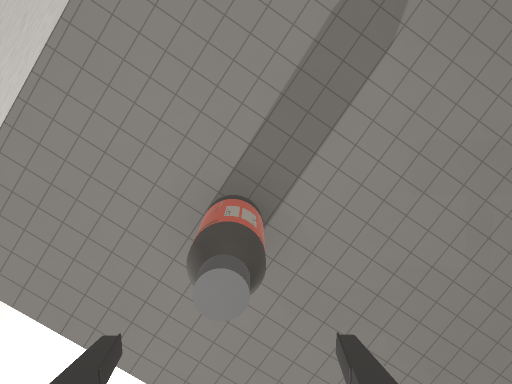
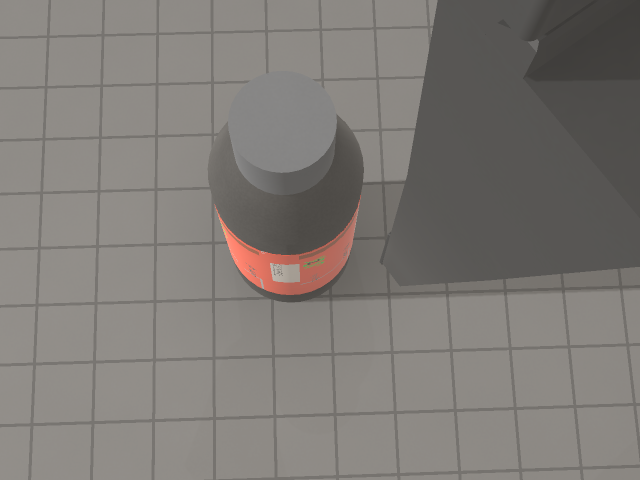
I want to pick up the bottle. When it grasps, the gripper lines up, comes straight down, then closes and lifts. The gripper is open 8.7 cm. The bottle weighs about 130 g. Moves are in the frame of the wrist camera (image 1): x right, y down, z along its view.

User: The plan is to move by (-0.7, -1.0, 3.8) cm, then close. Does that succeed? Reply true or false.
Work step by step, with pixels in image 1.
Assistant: Open fingertips: (133, 294) and (307, 293)
Their height above the table: 12.1 cm
Way in: clear.
The fingers overlap it by 0.5 cm from their tips.
Width at the pads: 2.7 cm
Once gripped, the pads press on it head-on.
Weight: about 130 g
Center of mass: (229, 246), 0.2 cm horizontally from the middle of where it's gripped
The pads can hold that.
Answer: true
